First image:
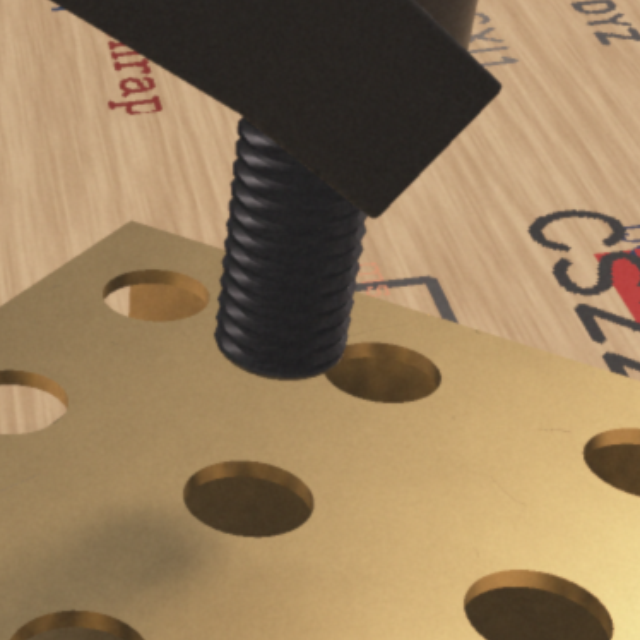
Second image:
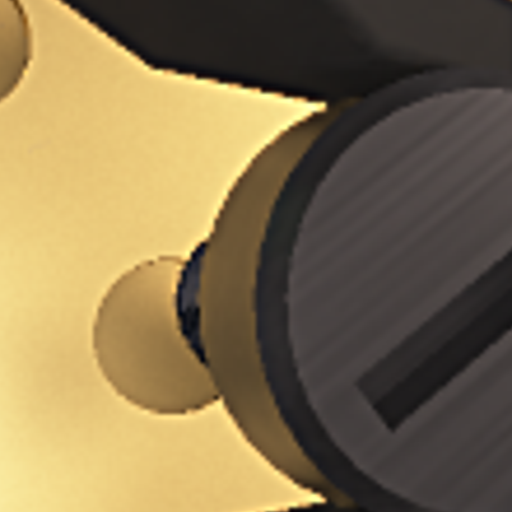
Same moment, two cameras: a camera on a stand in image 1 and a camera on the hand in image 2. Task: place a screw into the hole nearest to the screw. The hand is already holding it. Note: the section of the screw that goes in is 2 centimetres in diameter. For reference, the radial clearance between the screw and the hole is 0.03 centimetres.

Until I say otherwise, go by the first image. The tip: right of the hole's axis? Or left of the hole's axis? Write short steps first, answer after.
Tip at (279, 345), hole at (248, 497)
Gap along the axis ≈ 26.2 mm
Pushed straight in, it lands at (265, 486)
Its miss has a component of 16.3 px right
Scale that way ≈ 6.39 px/mm
Offset = 16.3 / 6.39 = 2.6 mm
Answer: Right
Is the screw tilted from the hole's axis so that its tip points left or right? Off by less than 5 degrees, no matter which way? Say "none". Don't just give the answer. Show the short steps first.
Tip at (279, 345)
20 mm back along its center line: (294, 232)
If it were straight, that would be at (290, 226)
The difference has a component of 4.6 px right
At about 7.01 px/mm, that's 4.6 / 7.01 = 0.7 mm
Its rear end leans asin(0.7 / 20) = 2° that way, so its tip points left
Answer: none
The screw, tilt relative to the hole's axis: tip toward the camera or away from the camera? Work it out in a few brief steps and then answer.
If it were straight, the screw would be seen about 60° from end-on
It's seen about 55° from end-on
Its rear end leans 60 - 55 = 5° toward the camera, so its tip points away from the camera
Answer: Away
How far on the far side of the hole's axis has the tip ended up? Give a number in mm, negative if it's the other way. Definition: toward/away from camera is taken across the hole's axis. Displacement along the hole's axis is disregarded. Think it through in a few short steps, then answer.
The first image: tip at (279, 345), hole at (248, 497)
The second image: tip at (256, 303), hole at (172, 336)
Let g be the gap along the axis, d the offset away from the first image's camera, and s the offset to the right in the first image
s ≈ 2.6 mm
In the first image it looks 23.4 mm out along the axis: 0.81 g + 0.58 d = 23.4
In the second image it looks -0.9 mm across the axis (down is positive): -0.72 d + 0.69 s = -0.9
Solving: g = 26.2 mm, d = 3.7 mm
Answer: 3.7
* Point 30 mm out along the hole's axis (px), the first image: (262, 333)
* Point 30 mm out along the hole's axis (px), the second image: (231, 318)
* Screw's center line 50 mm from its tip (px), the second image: (401, 303)
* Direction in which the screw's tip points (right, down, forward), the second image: [-0.42, 0.00, 0.91]
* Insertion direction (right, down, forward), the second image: [-0.43, 0.09, 0.90]
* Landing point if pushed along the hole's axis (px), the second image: (202, 320)
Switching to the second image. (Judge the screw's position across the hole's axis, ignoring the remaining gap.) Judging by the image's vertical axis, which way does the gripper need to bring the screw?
Down
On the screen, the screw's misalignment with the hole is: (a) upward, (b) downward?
(a) upward
